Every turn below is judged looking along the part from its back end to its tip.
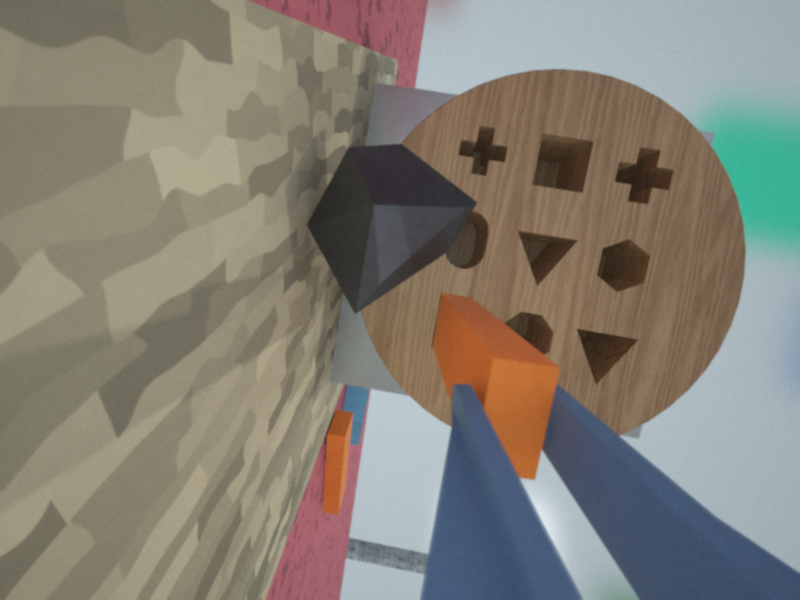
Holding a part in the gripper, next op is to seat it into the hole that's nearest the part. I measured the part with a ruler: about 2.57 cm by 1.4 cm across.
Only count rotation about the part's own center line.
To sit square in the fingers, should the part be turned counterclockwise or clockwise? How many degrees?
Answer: Counterclockwise, 9 degrees
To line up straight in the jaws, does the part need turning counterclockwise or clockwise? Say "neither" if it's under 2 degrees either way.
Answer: Counterclockwise
